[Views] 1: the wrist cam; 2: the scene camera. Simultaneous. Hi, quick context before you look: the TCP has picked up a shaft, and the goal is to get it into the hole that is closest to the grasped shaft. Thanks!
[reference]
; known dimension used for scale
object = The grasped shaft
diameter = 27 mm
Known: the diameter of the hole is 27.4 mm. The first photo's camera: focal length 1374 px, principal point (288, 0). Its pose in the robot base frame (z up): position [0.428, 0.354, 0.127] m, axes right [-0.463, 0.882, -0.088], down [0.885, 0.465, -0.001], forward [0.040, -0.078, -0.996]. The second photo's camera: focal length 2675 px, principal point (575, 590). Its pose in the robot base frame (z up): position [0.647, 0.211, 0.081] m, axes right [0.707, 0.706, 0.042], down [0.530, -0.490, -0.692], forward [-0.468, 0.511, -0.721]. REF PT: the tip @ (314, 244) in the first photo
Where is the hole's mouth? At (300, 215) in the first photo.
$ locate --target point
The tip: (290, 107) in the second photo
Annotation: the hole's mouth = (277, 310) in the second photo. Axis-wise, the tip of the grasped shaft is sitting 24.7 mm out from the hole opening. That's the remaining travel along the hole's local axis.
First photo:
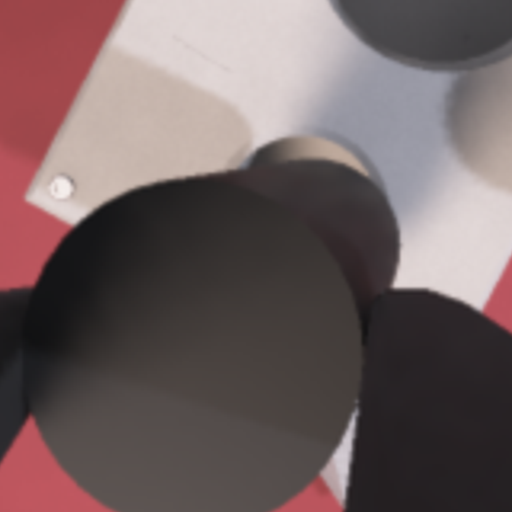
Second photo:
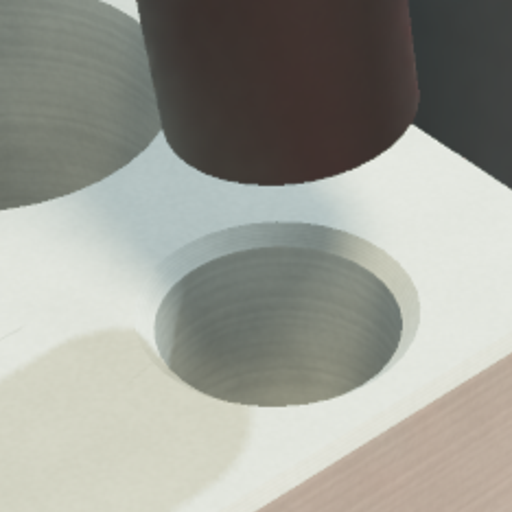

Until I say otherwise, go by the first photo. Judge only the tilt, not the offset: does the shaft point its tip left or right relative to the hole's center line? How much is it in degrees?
1 degree right
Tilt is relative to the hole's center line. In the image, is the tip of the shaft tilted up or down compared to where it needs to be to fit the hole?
down
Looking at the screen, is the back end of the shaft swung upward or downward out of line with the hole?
upward
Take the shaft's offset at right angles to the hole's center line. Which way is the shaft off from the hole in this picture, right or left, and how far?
Right, 4.1 mm
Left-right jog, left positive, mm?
4.1 mm
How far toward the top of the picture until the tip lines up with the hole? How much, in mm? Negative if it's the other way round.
0.8
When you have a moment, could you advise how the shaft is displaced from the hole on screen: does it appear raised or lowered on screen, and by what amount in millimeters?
Lowered, 0.8 mm
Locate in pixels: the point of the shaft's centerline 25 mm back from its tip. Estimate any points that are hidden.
(298, 258)
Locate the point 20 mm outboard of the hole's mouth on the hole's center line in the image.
(290, 234)
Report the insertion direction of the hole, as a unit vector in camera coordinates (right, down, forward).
[0.09, 0.00, 1.00]
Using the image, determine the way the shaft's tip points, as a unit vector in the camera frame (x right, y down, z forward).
[0.11, 0.10, 0.99]
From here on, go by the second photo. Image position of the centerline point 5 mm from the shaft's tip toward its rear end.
(283, 67)
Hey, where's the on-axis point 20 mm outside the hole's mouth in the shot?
(270, 164)
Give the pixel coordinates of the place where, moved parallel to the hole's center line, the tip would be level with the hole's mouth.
(298, 289)
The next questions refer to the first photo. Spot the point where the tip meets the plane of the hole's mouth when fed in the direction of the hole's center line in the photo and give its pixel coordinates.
(323, 219)
